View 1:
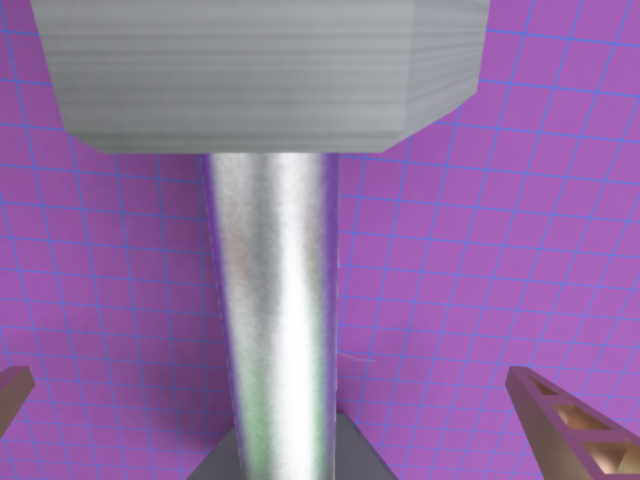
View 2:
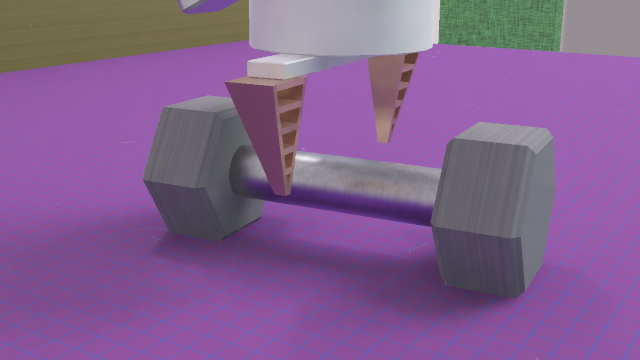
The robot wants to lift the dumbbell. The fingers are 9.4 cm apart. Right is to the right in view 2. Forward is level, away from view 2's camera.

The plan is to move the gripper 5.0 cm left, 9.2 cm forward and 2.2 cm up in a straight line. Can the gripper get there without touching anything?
No
